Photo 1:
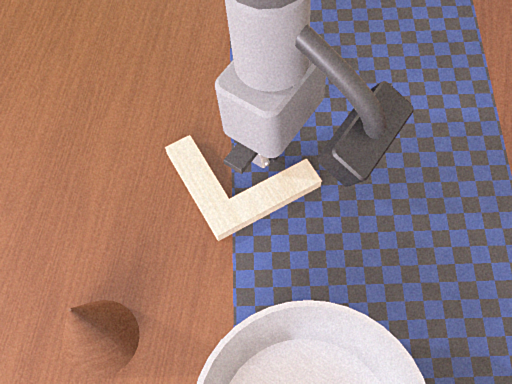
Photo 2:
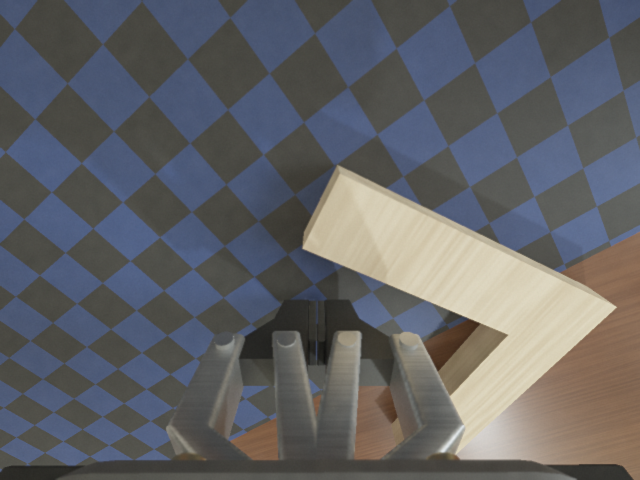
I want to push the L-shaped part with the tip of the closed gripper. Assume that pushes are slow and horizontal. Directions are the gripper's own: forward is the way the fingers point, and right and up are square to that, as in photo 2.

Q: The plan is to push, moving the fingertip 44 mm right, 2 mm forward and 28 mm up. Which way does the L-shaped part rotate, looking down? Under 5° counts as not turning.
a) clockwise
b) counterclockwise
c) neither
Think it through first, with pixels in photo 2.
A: The push goes from (316, 312) to (478, 228).
In photo 2, it goes mostly right.
The center of mass is at (462, 329).
The push's line passes above the center of mass.
Pushing right, above the center of mass, turns it clockwise.
Answer: a

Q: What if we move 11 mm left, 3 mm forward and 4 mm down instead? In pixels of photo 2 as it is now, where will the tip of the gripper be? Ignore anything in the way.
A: (283, 314)
